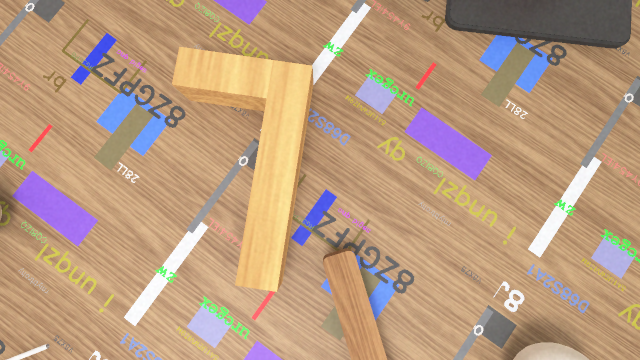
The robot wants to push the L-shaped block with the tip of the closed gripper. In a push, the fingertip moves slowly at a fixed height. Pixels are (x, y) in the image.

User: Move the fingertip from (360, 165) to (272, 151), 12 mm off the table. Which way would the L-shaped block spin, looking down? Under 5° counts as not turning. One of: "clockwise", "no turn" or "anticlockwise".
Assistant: no turn
